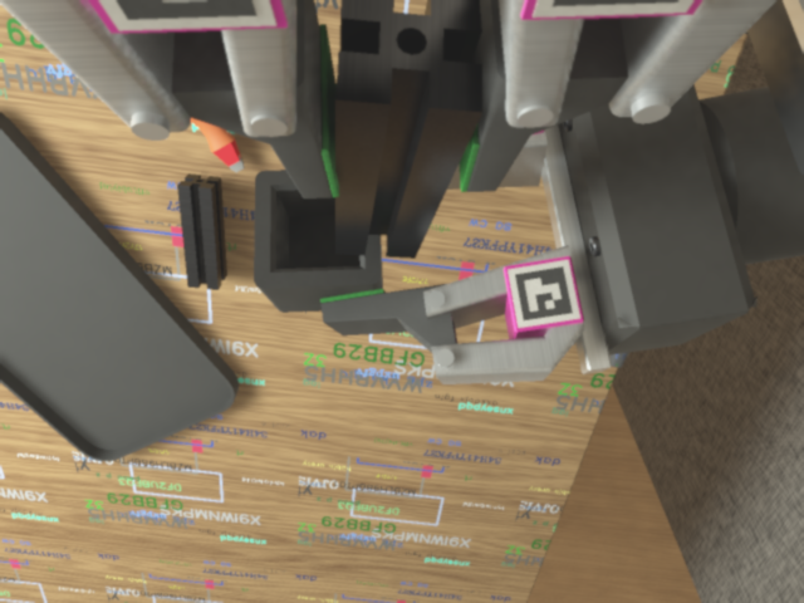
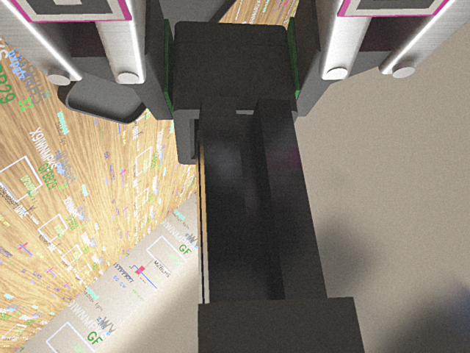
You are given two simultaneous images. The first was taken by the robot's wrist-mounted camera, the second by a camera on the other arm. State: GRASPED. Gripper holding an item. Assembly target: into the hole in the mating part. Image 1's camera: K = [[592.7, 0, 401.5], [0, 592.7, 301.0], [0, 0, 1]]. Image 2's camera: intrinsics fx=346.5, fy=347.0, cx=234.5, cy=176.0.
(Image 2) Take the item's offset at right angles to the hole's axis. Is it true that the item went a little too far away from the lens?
No
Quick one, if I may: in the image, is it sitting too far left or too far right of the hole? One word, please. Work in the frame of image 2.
right
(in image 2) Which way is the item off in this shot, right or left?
It's off to the right.
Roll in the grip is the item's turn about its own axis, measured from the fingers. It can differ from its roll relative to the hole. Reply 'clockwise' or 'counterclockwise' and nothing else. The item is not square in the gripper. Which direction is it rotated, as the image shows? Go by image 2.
clockwise
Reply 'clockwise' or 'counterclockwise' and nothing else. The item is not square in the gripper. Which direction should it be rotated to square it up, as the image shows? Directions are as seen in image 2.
counterclockwise
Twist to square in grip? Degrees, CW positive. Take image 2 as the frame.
-4°
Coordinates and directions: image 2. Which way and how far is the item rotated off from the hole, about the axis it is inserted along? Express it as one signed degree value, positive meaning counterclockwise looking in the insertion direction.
-4°
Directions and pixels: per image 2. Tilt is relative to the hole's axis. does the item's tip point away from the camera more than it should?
yes
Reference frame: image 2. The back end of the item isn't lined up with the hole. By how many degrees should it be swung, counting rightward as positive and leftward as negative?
-2°
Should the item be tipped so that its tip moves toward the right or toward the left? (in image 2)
Its tip should move toward the right.
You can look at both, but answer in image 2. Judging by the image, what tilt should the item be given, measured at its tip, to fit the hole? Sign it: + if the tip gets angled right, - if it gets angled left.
2°
